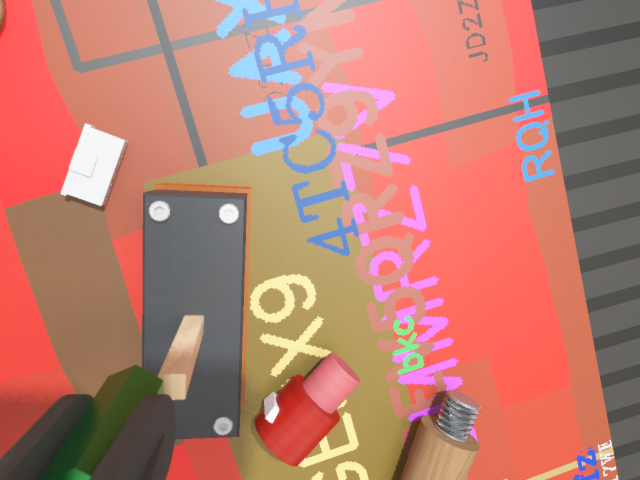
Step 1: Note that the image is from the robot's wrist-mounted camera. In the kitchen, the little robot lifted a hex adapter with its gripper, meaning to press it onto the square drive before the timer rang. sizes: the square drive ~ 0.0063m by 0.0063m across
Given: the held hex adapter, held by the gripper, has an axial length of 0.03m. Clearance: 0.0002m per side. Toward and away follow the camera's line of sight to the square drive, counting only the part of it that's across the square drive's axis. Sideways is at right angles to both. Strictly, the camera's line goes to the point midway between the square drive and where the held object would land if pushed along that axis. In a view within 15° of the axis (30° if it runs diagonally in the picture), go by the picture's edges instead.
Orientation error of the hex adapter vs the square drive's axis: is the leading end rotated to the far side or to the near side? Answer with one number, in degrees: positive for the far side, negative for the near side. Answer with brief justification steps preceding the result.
If it were straight, the hex adapter would be seen about 28° from end-on
It's seen about 40° from end-on
Its tail end leans 40 - 28 = 12° to the far side, so its leading end points to the near side
So: -12
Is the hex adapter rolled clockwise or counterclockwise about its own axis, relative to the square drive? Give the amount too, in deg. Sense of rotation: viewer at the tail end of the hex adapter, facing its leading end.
3° clockwise
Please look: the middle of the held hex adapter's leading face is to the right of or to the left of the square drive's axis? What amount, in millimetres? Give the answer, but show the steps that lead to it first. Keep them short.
Leading end at [136, 390], square drive at [171, 387]
Gap along the axis ≈ 1.3 mm
Pushed straight on, it lands at [137, 388]
Its miss has a component of 30.8 px left
Scale that way ≈ 4.35 px/mm
Offset = 30.8 / 4.35 = 7.1 mm
So: 7.1 mm left
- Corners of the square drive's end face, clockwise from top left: [157, 374], [185, 374], [185, 399], [157, 400]
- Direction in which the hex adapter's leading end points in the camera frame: [-0.04, -0.30, 0.95]
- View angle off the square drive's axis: 26°
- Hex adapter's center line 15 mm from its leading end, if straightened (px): [118, 425]
